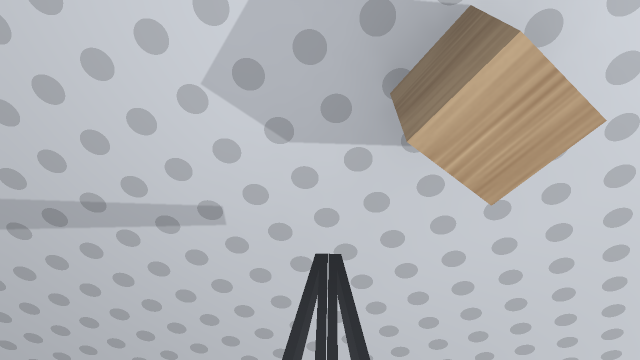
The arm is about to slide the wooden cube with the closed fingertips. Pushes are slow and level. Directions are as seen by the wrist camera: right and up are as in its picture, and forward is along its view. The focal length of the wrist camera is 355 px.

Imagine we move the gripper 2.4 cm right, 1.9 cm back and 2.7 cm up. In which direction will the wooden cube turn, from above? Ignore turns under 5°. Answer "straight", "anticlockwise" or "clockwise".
straight
